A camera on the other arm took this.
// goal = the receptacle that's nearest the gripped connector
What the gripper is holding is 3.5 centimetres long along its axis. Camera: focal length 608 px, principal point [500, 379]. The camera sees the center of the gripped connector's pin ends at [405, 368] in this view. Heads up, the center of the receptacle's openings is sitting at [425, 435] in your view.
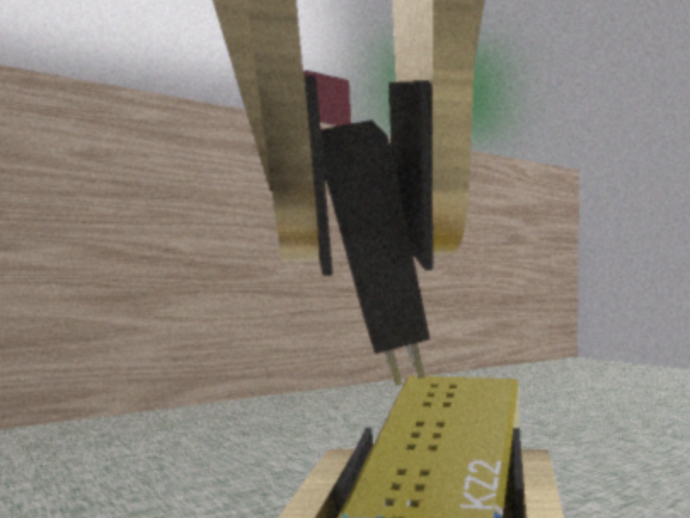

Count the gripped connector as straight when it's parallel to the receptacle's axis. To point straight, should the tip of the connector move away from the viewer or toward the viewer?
toward
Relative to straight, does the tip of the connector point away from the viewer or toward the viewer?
away
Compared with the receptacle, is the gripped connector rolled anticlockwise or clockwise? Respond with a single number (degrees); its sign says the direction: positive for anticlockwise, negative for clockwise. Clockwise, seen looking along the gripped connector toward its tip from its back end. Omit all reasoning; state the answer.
23
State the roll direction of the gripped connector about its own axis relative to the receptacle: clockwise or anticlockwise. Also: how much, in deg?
Anticlockwise, 23 degrees
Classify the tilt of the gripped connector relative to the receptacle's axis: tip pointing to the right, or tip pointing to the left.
Right
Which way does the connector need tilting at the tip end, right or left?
Left
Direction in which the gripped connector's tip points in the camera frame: [0.12, 0.83, 0.55]
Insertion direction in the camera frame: [0.01, 0.89, 0.46]
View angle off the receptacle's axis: 58 degrees
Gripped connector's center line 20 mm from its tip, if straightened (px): [393, 238]
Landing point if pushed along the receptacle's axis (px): [411, 436]
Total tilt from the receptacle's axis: 9 degrees
